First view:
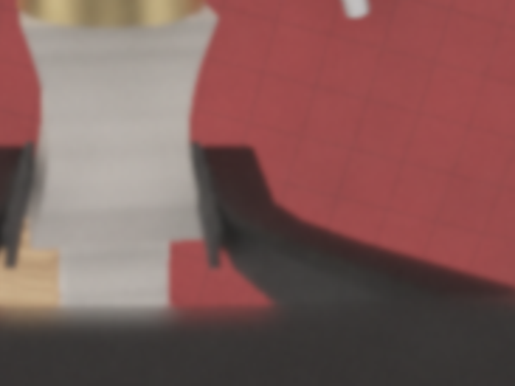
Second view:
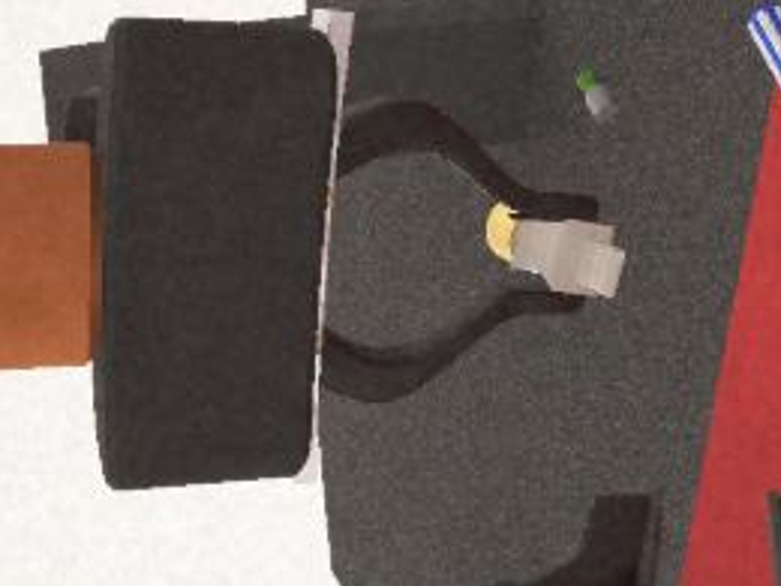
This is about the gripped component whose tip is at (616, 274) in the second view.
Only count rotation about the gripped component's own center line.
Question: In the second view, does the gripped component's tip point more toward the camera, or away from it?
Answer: Toward

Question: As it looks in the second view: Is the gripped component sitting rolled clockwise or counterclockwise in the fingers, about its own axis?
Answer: Clockwise

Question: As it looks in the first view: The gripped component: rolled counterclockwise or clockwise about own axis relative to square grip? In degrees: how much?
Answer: Counterclockwise, 7 degrees
